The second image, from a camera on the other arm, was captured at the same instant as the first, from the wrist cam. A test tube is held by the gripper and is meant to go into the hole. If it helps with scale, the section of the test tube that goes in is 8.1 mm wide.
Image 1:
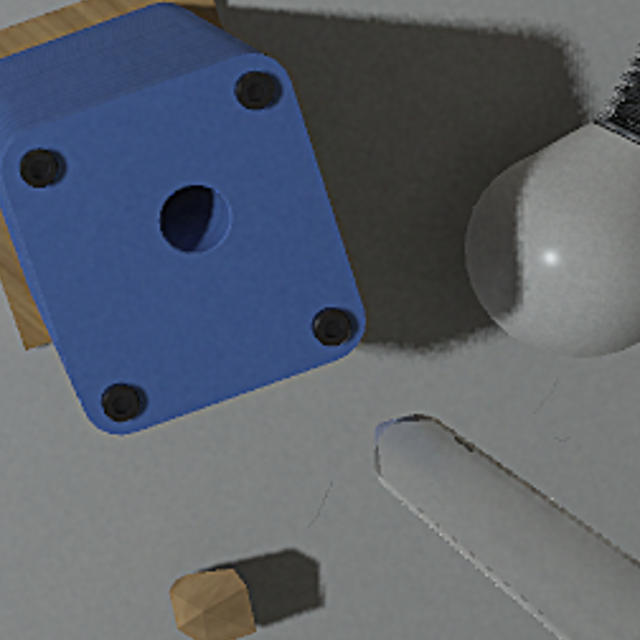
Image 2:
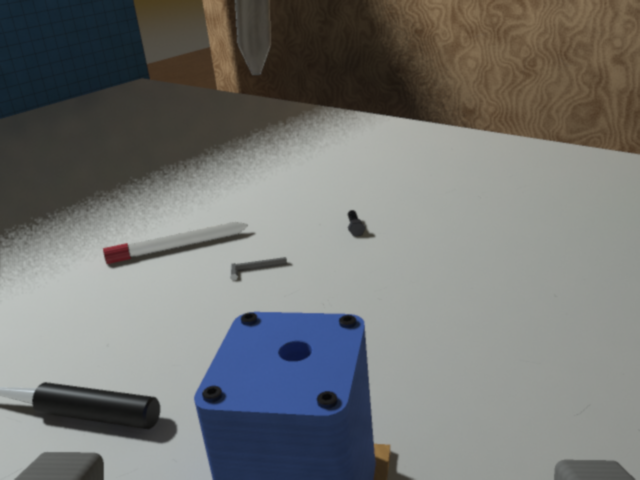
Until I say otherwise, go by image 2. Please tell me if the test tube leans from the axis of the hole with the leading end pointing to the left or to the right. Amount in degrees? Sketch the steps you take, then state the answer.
Leading end at (256,74)
10 mm back along its center line: (253,32)
If it were straight, that would be at (250,32)
The difference has a component of 3.6 px to the right
At about 4.15 px/mm, that's 3.6 / 4.15 = 0.9 mm
Its tail end leans asin(0.9 / 10) = 5° that way, so its leading end points to the left
=> 5 degrees left
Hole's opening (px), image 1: (195,219)
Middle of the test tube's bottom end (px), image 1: (384,432)
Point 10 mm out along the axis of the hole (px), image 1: (211,237)
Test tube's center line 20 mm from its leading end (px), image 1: (478,505)
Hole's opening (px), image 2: (295,350)
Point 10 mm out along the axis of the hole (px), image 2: (291,323)
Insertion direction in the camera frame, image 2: [0.09, 0.89, 0.45]
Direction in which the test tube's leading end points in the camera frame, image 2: [0.01, 0.90, 0.44]
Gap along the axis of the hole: 84.1 mm
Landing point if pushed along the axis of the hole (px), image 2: (294,349)
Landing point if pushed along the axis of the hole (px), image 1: (190,217)

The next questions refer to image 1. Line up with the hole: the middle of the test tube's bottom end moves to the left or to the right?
Right

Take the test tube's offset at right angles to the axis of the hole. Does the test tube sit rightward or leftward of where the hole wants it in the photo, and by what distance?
Leftward, 0.8 mm

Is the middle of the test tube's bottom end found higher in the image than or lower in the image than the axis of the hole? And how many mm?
0.3 mm higher
